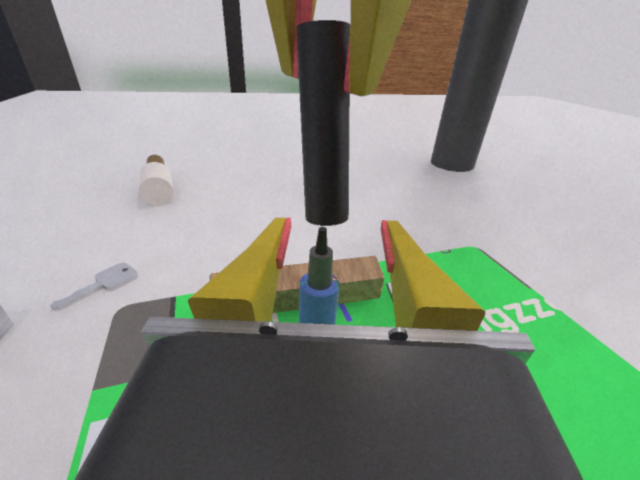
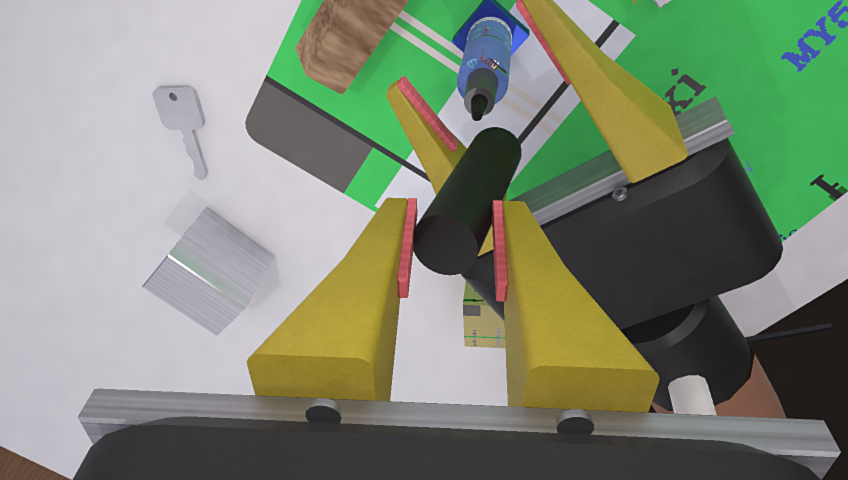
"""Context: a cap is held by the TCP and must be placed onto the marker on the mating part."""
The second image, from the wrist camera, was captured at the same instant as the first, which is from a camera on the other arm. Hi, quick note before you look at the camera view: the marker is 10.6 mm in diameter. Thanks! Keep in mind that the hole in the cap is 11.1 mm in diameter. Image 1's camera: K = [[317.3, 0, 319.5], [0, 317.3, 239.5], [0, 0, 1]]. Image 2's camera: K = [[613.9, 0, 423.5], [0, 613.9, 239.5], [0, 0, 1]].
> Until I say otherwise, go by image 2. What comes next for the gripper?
Tilt the cap's back end 9.7 degrees to the right and 4.2 degrees away from the viewer, pivoting on its leading end. Move the cap 7 mm to the left and 6 mm toward the viewer. Then push it straight on.

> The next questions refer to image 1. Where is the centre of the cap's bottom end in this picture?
(327, 218)

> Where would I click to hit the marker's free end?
(322, 228)

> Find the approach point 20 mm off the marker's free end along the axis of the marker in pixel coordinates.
(325, 179)

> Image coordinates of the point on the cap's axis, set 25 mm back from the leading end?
(325, 142)

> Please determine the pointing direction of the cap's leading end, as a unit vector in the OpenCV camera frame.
[0.03, 0.92, 0.39]

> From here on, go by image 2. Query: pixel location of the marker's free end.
(476, 116)

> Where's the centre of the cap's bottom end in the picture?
(496, 151)

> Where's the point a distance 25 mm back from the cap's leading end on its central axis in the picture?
(476, 187)

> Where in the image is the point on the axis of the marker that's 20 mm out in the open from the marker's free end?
(471, 146)

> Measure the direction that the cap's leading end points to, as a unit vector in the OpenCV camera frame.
[0.30, -0.48, 0.82]

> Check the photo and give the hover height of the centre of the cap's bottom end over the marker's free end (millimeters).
9

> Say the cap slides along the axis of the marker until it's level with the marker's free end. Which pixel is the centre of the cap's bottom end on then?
(497, 136)

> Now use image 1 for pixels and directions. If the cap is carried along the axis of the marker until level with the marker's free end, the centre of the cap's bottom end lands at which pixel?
(325, 241)

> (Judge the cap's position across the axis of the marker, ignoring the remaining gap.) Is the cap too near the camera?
Yes

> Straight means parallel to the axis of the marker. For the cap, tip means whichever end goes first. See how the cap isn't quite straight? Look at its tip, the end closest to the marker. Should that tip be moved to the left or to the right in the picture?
Left

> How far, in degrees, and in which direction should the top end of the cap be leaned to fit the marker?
4.5° to the right
